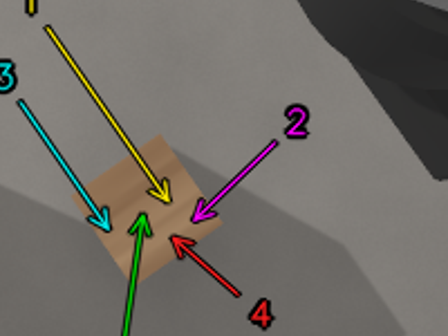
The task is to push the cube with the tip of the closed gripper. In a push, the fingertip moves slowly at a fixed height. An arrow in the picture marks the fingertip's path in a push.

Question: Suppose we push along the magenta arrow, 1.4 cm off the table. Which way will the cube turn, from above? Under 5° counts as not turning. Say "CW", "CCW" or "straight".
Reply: CW
